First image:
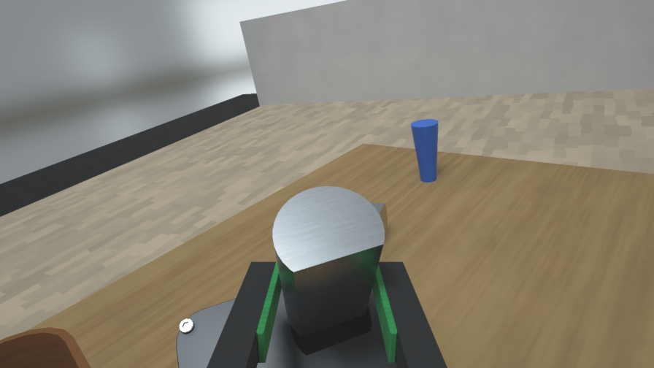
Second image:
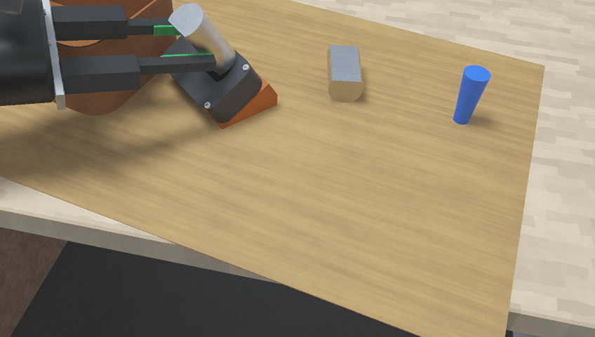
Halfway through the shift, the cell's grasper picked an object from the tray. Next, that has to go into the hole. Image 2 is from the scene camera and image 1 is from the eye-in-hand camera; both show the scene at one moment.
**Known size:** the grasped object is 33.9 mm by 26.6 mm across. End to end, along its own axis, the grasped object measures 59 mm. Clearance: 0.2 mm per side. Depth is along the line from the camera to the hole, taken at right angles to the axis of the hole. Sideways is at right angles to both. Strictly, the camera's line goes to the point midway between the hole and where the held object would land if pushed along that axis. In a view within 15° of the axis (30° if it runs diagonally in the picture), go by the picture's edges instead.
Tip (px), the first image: x=326, y=303
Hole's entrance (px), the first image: x=330, y=320
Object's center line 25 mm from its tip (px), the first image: x=326, y=278
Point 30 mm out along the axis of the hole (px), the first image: x=331, y=291
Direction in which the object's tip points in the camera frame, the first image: [-0.02, 0.62, 0.79]
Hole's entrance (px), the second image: x=215, y=66
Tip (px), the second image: x=218, y=59
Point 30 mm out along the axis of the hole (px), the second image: x=199, y=48
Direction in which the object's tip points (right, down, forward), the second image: [0.35, 0.38, 0.86]
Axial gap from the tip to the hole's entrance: 4.0 mm
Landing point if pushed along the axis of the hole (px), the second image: x=220, y=62
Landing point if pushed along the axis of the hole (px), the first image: x=326, y=307
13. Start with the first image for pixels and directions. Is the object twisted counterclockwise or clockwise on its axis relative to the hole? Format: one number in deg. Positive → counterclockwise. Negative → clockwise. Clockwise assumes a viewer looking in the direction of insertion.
-1
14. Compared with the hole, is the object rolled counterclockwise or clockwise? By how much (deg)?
1° clockwise
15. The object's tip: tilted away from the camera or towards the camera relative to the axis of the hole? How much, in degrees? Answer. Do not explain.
0°
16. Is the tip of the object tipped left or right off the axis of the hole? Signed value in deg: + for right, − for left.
-1
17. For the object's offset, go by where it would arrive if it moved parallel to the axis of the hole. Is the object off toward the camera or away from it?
away
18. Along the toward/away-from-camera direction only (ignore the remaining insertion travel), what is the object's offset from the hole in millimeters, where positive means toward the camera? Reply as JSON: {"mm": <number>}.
{"mm": -5.7}
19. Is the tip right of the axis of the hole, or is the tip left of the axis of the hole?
Left
